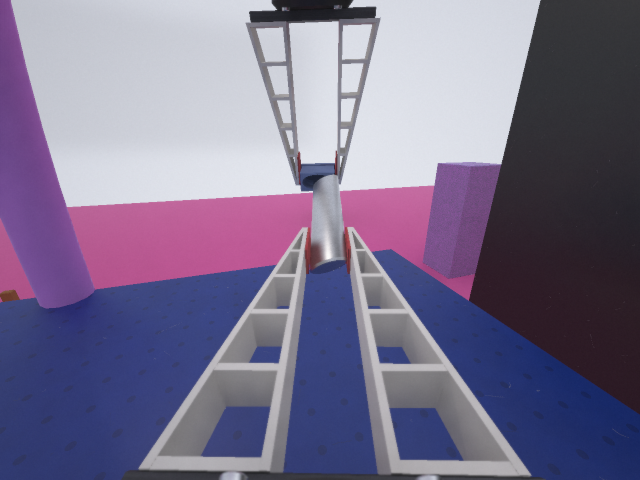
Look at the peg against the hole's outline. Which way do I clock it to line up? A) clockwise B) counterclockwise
A
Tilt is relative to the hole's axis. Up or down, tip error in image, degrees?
Up 12°
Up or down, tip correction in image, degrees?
Down 12°
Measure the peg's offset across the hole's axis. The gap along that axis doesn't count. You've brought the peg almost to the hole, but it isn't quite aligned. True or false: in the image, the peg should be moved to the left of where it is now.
True
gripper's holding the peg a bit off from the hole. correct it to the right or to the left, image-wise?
to the left
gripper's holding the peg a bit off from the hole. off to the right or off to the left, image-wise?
to the right
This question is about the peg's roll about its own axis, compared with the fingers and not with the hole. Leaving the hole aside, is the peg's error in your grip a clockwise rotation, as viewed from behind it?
No
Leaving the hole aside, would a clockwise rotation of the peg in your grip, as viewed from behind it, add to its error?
No
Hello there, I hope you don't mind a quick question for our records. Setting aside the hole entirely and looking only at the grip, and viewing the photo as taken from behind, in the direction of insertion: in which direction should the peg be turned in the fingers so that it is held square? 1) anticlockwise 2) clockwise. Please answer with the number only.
2
